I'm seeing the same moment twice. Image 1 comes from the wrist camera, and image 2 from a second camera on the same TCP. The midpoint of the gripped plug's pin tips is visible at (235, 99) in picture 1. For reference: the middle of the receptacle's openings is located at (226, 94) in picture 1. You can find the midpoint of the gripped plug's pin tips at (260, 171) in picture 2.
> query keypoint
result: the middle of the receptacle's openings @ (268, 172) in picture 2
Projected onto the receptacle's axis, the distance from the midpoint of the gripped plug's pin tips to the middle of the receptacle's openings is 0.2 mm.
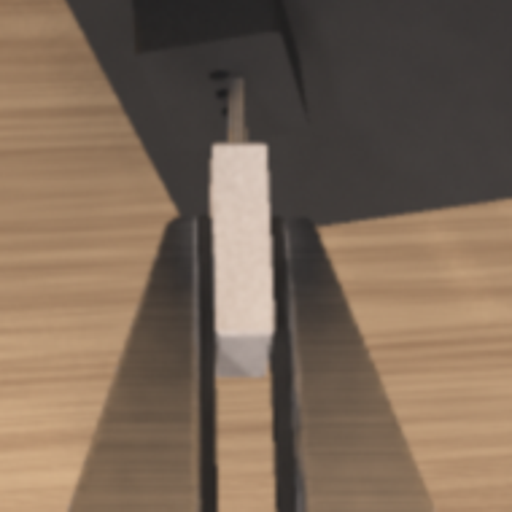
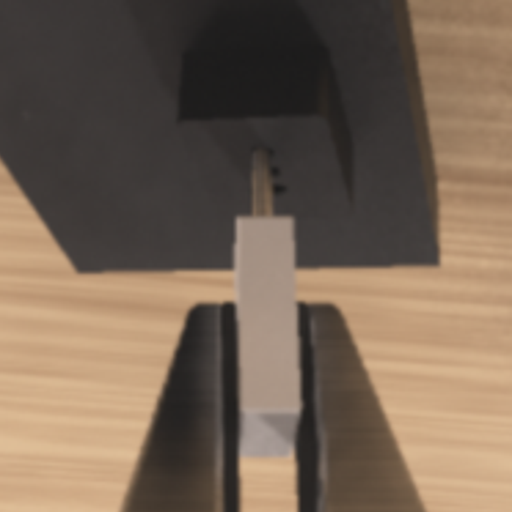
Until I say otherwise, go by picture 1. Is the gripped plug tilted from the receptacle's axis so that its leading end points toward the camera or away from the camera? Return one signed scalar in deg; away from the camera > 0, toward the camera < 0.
0
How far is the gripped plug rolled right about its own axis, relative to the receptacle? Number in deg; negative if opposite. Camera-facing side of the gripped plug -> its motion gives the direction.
12
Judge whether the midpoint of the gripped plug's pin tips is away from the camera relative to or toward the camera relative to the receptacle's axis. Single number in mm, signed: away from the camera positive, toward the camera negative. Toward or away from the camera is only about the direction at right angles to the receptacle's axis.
0.6
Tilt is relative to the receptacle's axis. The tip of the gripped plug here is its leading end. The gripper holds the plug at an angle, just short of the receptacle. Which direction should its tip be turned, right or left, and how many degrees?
Left, 4 degrees
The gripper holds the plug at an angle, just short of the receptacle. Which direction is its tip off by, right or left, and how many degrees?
Right, 4 degrees
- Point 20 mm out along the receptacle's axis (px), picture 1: (248, 313)
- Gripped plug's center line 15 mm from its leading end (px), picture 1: (239, 260)
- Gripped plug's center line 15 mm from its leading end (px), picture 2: (265, 336)
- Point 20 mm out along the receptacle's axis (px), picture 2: (258, 397)
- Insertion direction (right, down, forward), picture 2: [0.07, -0.81, 0.58]
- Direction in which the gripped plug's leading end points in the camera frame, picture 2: [0.00, -0.81, 0.59]
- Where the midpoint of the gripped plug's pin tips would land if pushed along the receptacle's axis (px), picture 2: (260, 168)
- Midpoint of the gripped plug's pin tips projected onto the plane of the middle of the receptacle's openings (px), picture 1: (234, 97)
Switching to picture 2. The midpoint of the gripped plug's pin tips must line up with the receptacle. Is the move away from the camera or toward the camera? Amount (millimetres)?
Away, 0.6 mm
